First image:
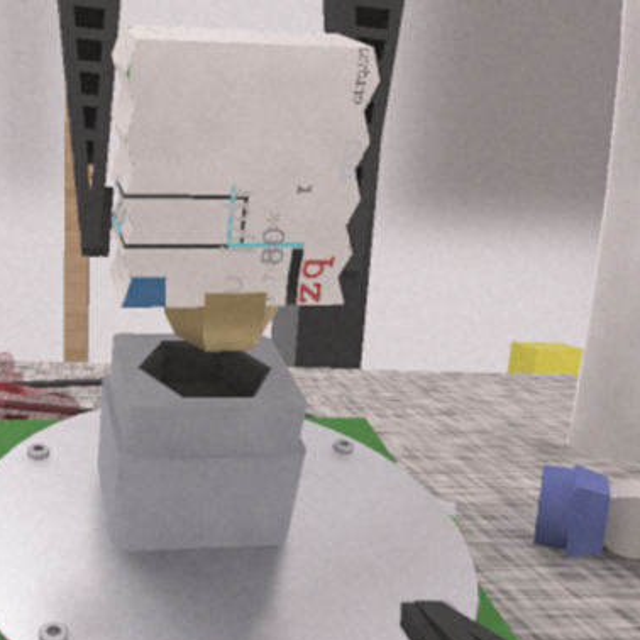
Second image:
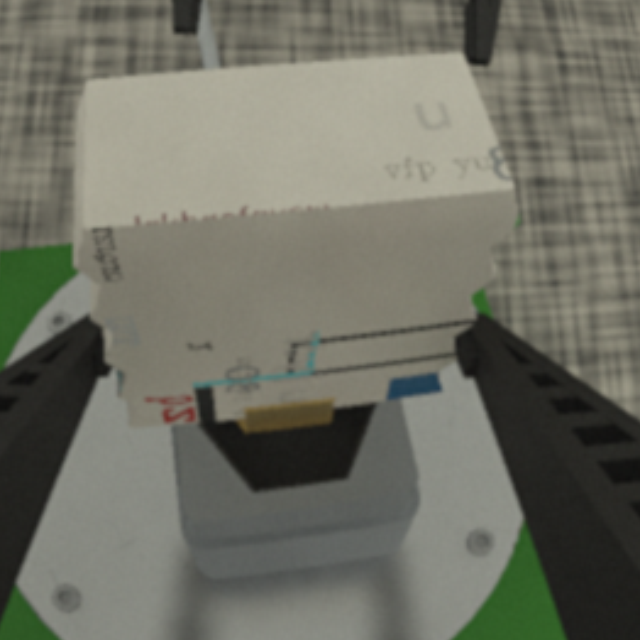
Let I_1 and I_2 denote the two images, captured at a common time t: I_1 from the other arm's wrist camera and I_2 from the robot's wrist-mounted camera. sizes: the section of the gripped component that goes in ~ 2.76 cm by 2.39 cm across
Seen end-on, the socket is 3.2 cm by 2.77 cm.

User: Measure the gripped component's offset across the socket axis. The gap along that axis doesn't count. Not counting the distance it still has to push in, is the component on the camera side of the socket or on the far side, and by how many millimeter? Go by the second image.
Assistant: On the far side, 2 mm.
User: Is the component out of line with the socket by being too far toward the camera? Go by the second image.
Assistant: No
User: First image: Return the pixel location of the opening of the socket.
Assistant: (206, 367)
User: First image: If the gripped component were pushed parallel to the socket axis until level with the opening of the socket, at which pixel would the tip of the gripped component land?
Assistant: (214, 372)
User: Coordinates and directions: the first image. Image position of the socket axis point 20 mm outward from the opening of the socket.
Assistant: (215, 292)
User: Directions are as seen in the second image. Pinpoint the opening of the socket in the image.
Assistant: (288, 412)
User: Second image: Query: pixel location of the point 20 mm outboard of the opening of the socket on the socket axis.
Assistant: (287, 364)
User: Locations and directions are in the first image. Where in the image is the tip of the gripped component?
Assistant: (219, 333)
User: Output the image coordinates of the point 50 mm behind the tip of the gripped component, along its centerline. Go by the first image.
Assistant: (237, 115)
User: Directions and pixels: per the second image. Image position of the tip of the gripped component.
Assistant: (277, 377)
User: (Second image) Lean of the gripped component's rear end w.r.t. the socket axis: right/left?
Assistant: Right
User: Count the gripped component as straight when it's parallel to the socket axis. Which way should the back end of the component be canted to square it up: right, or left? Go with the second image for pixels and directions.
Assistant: It should be canted left.
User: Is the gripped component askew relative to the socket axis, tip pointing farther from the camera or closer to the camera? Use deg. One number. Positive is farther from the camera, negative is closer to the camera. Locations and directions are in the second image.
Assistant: +1
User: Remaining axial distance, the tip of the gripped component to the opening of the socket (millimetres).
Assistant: 11 mm
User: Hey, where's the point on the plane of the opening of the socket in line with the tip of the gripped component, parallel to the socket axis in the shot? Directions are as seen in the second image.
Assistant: (278, 401)
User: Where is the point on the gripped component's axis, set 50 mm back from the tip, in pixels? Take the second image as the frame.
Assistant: (287, 212)
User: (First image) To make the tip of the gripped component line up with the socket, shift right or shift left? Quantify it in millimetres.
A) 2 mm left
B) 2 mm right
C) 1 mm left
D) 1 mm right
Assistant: A
